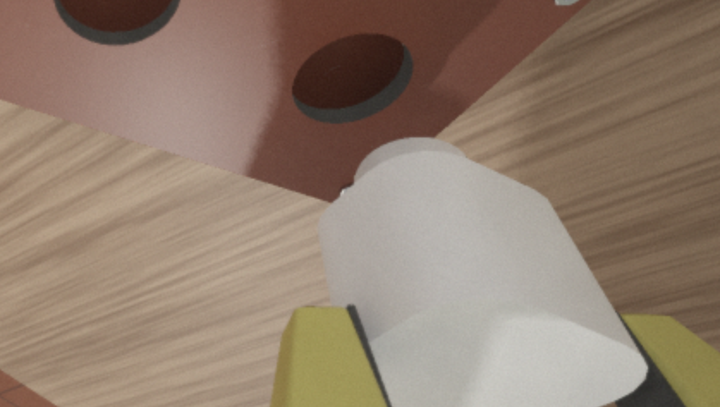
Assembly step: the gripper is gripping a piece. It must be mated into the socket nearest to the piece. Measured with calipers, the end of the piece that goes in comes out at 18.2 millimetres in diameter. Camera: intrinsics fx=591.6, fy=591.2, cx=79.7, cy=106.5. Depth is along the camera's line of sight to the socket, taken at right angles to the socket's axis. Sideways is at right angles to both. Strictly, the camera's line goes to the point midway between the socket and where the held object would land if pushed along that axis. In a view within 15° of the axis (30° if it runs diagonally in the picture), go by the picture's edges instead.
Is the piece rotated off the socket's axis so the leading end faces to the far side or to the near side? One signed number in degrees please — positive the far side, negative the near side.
7
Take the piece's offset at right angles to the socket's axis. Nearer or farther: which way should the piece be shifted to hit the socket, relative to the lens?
Nearer
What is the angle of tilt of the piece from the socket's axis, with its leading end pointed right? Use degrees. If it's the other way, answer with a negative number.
6
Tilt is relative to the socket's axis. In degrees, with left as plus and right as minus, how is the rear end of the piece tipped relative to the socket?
+6°
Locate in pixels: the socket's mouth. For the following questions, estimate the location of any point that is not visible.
(351, 81)
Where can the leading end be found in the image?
(409, 174)
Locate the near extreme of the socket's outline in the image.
(330, 42)
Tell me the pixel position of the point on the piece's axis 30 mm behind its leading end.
(468, 329)
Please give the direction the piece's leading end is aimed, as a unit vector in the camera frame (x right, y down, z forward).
[0.16, -0.62, 0.77]
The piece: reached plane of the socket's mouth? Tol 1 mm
No
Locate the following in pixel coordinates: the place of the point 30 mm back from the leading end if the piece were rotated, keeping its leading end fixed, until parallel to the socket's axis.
(498, 336)
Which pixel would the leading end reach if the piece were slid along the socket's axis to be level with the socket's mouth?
(382, 125)
